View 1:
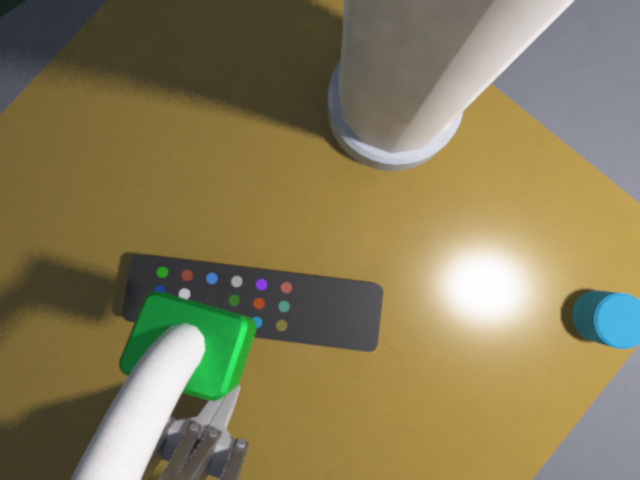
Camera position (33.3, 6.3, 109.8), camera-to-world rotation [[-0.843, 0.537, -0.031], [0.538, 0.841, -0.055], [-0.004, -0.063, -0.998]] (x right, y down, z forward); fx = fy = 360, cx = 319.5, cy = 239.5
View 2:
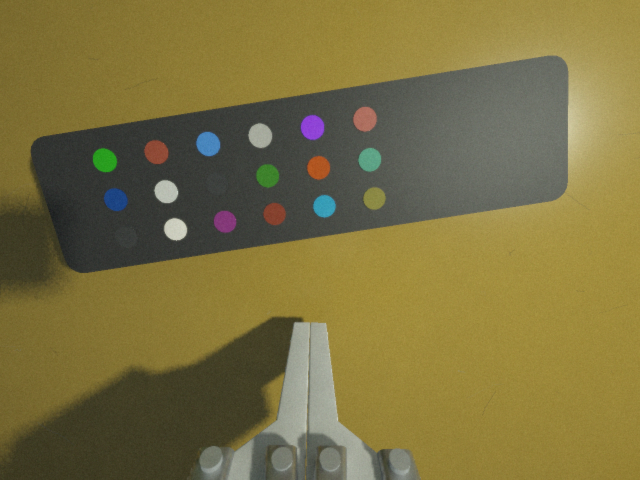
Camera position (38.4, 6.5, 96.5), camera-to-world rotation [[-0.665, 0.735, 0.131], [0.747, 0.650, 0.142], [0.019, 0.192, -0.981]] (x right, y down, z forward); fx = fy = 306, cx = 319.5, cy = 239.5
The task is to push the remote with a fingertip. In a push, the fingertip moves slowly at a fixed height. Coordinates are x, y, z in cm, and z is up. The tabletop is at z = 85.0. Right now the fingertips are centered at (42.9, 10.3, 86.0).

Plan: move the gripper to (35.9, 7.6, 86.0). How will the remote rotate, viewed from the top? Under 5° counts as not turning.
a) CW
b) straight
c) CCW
c

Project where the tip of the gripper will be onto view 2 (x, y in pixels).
(388, 146)

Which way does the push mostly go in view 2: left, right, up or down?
up

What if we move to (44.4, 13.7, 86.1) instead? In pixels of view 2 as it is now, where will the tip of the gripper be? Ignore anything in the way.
(348, 420)

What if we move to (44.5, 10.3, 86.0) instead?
(282, 370)
